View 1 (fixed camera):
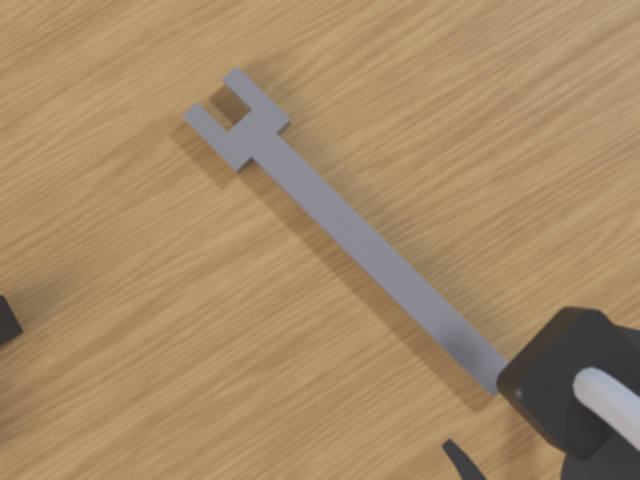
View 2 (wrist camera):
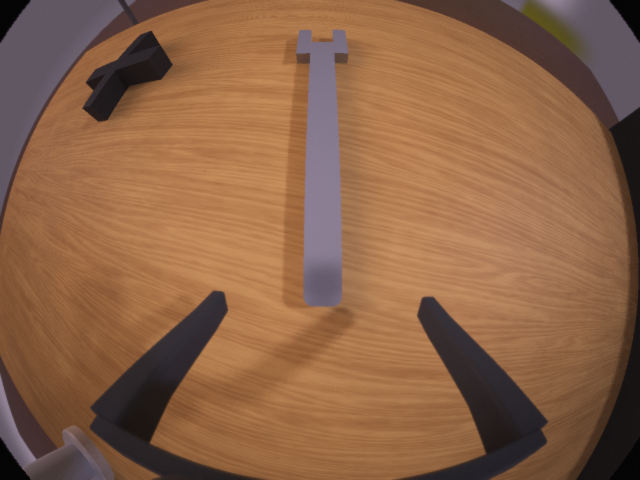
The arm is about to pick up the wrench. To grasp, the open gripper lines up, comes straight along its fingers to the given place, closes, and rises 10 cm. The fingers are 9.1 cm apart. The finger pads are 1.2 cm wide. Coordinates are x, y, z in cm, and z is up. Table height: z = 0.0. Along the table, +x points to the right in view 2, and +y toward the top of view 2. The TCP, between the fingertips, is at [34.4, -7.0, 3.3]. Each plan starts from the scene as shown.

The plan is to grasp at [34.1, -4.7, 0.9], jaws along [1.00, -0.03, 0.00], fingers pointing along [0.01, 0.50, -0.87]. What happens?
It swings in the fingers, since they grip too far from its center of mass.

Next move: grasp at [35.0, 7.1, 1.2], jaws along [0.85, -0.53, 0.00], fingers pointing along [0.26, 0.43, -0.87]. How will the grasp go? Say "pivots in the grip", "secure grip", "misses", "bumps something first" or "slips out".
slips out

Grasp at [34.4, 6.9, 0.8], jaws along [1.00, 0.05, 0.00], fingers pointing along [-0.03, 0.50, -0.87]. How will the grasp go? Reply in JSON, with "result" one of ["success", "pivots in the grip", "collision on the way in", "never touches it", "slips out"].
{"result": "success"}

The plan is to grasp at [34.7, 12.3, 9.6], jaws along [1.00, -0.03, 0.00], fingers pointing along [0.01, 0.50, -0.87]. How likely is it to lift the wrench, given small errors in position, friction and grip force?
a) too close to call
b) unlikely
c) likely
b

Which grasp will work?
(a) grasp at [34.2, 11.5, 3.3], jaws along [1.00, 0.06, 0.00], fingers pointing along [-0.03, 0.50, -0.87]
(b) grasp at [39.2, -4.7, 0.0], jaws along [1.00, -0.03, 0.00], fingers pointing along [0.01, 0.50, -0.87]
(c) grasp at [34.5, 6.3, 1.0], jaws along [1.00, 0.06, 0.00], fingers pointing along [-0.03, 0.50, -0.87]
(c)

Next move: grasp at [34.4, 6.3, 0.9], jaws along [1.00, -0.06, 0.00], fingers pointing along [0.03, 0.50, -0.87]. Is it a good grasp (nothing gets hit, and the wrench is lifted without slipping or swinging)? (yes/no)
yes

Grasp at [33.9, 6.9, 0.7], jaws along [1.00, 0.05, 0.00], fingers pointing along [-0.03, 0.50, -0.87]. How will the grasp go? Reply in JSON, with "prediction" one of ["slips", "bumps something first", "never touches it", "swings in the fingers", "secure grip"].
{"prediction": "secure grip"}
